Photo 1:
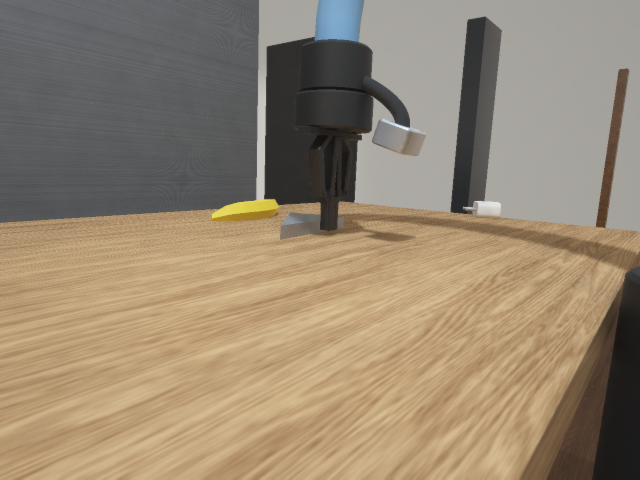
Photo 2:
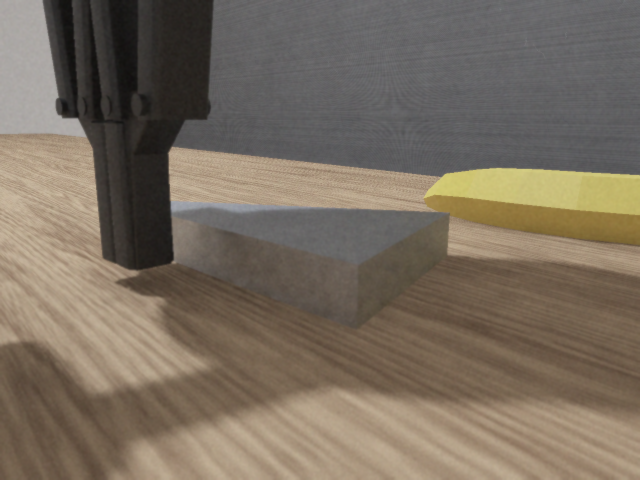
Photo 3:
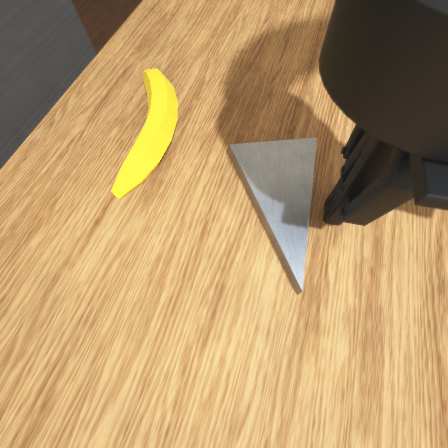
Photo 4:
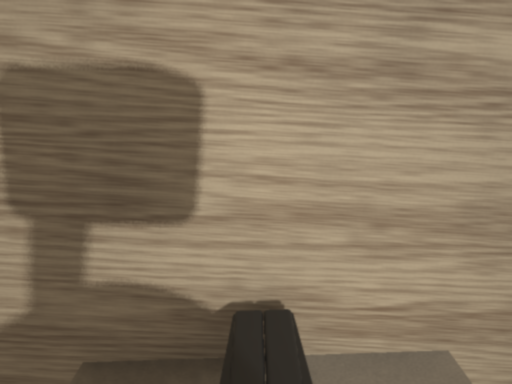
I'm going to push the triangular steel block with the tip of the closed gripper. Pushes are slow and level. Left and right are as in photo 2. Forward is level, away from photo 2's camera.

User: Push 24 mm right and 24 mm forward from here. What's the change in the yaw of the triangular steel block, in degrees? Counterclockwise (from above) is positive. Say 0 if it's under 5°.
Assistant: -12
